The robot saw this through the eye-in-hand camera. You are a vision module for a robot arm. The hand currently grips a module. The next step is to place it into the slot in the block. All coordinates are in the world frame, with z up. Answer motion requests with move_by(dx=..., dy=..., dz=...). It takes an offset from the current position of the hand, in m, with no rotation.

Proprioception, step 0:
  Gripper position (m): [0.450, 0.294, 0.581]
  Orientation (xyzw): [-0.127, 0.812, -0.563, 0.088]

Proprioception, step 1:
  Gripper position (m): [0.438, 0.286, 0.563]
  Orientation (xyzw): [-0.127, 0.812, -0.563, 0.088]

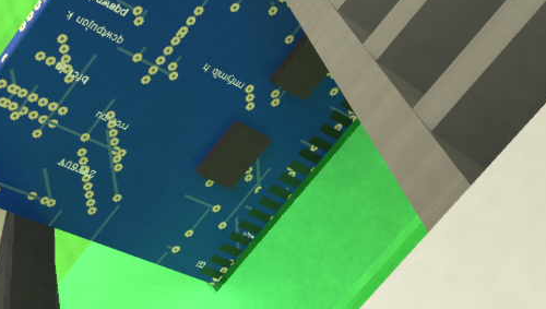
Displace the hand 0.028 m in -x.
move_by(dx=-0.028, dy=0.000, dz=0.000)
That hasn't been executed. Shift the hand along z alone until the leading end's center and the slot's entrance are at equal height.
move_by(dx=0.000, dy=0.000, dz=0.000)
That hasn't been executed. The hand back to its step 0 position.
move_by(dx=0.012, dy=0.008, dz=0.018)
